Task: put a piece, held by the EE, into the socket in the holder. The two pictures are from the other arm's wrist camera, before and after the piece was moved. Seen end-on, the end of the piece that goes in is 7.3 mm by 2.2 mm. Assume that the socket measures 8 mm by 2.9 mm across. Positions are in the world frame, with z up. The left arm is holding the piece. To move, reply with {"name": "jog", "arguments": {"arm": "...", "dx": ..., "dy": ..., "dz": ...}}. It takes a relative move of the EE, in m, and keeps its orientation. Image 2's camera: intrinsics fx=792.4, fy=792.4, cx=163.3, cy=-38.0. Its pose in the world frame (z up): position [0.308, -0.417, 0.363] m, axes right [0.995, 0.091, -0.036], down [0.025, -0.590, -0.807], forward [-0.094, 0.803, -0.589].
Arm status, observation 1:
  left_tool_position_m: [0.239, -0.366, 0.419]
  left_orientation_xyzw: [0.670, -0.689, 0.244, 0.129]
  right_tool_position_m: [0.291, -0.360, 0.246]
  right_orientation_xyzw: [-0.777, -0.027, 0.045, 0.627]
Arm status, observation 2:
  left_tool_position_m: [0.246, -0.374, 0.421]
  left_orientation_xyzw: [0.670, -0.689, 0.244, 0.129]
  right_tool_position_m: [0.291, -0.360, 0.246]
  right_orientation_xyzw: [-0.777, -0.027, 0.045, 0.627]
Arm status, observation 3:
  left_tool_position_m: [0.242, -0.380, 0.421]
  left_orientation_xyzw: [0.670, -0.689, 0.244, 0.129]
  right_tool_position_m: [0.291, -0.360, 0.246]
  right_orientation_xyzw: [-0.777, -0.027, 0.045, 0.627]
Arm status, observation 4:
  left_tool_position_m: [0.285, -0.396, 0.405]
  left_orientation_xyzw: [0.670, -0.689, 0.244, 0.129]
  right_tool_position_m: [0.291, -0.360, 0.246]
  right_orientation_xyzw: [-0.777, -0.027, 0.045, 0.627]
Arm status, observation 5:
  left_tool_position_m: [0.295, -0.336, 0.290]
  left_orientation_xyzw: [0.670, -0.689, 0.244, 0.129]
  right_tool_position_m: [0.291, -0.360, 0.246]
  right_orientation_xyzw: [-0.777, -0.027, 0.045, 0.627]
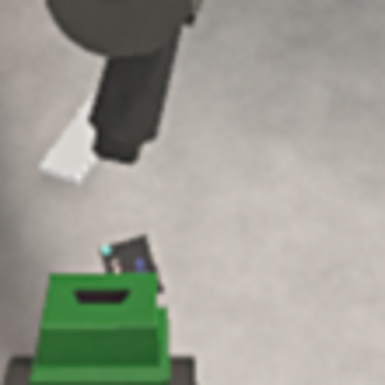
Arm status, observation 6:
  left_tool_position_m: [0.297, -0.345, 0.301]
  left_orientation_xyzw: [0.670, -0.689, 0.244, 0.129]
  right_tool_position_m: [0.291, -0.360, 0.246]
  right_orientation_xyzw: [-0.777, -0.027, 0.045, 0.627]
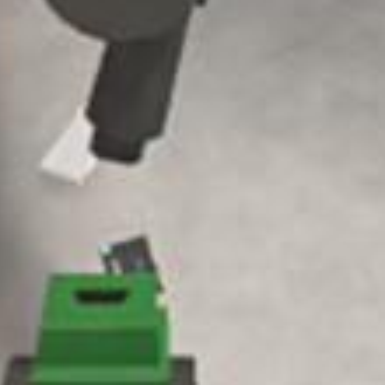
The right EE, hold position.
{"name": "jog", "arguments": {"arm": "right", "dx": 0.000, "dy": 0.000, "dz": 0.000}}

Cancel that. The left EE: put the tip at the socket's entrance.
{"name": "jog", "arguments": {"arm": "left", "dx": -0.002, "dy": -0.008, "dz": -0.019}}
